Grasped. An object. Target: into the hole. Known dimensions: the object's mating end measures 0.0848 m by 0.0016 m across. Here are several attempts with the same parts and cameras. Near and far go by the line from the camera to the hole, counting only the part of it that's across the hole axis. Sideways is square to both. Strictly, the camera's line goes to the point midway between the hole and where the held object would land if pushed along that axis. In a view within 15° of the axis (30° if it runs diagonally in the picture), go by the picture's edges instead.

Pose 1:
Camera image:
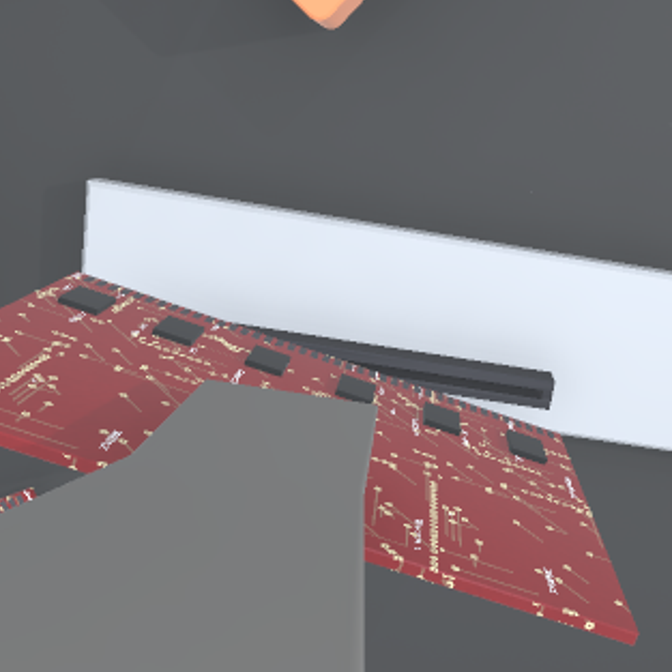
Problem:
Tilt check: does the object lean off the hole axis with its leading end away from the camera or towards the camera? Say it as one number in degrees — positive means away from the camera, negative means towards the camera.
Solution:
0
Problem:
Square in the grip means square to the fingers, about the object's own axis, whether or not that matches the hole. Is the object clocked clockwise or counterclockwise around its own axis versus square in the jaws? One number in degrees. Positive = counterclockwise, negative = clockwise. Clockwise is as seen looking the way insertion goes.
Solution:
-10
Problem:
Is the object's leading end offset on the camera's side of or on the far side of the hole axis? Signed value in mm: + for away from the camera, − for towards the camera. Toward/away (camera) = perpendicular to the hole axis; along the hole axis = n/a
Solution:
-8.3
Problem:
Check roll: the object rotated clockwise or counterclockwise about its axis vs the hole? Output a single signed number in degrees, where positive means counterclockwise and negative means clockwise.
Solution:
-10
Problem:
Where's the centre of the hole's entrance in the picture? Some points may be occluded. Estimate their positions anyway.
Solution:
(332, 362)

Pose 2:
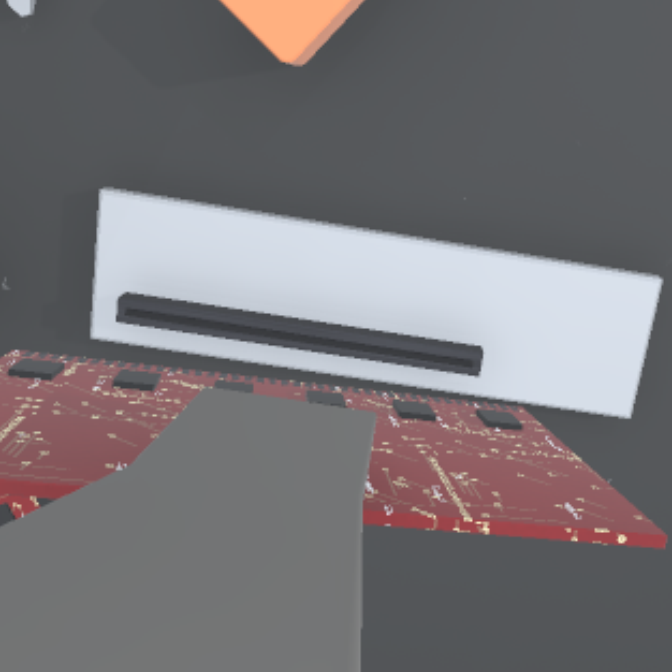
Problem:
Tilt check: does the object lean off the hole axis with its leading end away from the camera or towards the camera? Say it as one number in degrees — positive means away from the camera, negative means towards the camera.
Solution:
+9
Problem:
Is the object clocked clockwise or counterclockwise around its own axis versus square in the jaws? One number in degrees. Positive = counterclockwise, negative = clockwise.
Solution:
-1
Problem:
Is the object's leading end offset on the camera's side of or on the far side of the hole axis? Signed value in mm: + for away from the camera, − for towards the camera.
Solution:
-11.1
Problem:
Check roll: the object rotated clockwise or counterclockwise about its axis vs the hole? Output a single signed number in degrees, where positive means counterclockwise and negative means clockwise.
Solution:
0
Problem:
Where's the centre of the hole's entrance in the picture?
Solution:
(301, 338)

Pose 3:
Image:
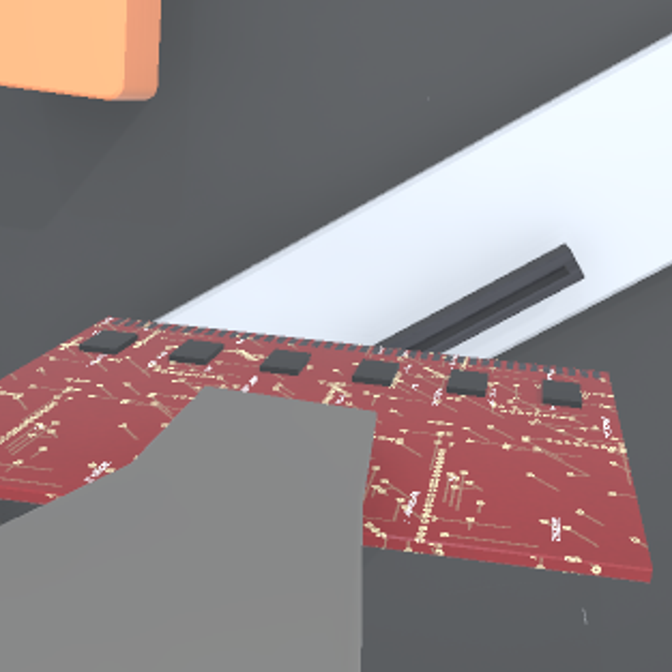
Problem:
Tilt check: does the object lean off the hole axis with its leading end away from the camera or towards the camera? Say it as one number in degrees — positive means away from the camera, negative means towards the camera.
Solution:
-4
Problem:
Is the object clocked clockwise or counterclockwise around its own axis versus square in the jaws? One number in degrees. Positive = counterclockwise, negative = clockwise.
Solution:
+4
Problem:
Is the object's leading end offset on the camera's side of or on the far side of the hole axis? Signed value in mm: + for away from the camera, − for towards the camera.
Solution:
-9.3
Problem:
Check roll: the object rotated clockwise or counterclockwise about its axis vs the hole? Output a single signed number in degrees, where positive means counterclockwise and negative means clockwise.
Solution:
-33
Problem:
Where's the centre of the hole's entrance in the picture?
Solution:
(363, 377)

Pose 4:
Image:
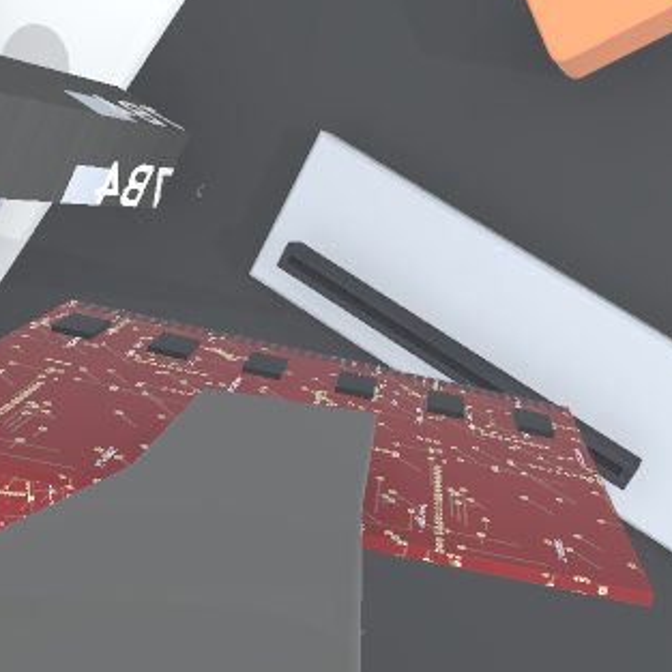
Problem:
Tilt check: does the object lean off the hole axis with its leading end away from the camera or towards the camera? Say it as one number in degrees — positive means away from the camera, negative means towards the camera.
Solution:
+14
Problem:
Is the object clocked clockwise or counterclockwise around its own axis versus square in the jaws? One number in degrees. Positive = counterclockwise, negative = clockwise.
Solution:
-4
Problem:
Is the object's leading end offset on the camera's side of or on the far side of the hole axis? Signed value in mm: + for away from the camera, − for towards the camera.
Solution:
+6.6
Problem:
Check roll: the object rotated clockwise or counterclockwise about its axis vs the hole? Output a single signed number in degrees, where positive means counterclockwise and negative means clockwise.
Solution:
+16
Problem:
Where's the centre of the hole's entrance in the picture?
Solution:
(448, 361)

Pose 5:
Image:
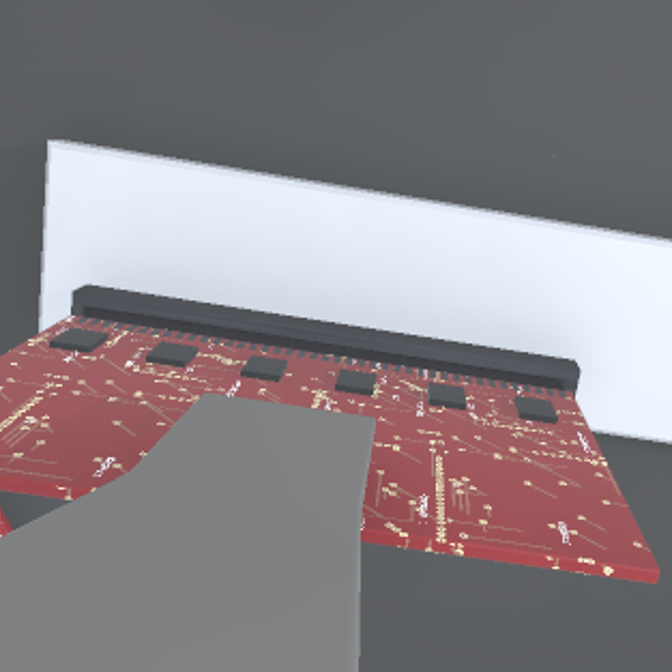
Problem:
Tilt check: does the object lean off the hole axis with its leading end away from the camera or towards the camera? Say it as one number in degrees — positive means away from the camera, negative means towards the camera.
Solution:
0
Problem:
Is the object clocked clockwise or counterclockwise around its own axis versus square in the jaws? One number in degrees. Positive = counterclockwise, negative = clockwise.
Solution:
0
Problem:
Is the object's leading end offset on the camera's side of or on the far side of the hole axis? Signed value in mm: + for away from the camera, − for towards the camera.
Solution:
0.0
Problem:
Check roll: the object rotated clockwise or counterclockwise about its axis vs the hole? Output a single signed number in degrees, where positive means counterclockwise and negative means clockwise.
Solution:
0
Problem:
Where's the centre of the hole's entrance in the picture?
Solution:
(327, 348)

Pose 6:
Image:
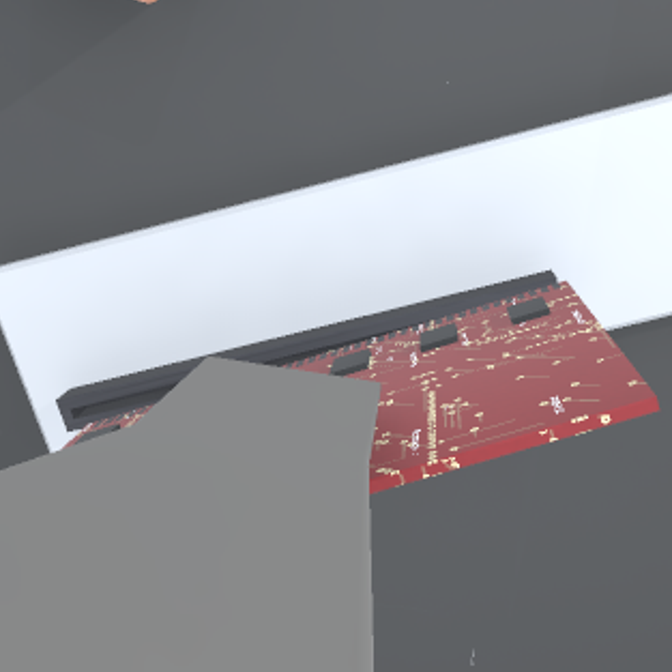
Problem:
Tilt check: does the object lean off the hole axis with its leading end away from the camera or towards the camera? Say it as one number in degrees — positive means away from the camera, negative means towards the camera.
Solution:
0
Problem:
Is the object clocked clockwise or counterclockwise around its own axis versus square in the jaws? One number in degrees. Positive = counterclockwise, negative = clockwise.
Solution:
+26
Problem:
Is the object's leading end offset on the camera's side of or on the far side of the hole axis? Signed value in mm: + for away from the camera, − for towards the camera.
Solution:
-2.1
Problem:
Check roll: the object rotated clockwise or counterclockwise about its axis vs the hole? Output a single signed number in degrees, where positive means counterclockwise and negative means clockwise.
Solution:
+3
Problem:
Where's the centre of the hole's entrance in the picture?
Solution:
(306, 356)
